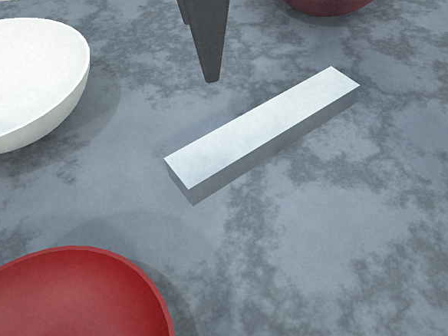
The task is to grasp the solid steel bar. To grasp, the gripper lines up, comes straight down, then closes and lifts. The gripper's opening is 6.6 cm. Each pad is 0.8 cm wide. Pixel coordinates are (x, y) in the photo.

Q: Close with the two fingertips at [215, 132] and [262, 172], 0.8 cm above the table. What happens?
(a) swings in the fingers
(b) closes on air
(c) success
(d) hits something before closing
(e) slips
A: a
